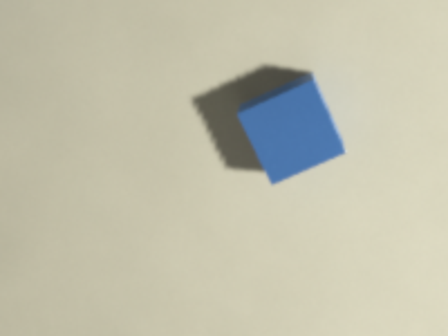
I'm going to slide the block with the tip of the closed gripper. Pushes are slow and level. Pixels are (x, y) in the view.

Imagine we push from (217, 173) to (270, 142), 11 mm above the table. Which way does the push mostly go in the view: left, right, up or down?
right

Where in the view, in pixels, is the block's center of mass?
(292, 128)

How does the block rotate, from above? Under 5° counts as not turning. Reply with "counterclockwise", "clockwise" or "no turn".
no turn
